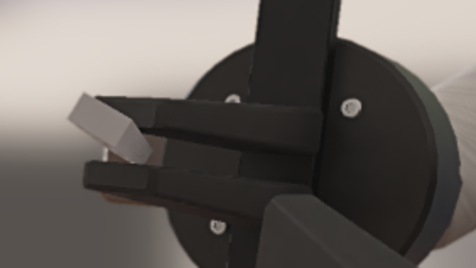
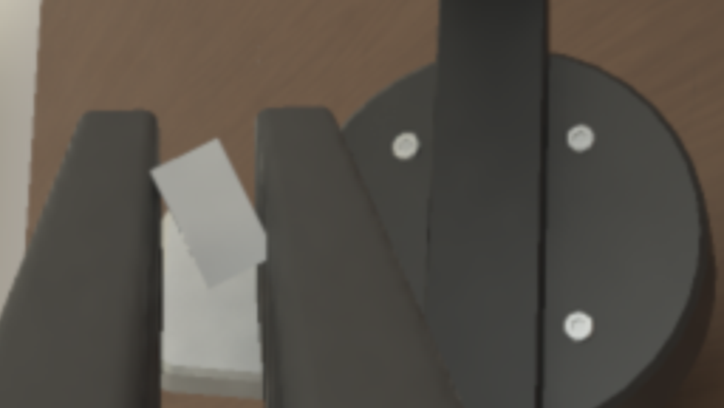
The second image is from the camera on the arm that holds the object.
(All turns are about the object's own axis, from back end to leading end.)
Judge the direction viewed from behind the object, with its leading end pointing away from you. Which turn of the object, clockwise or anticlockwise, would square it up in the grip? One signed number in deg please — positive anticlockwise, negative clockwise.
-25
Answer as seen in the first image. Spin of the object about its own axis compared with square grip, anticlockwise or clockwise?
Clockwise
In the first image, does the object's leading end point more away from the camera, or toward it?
Toward
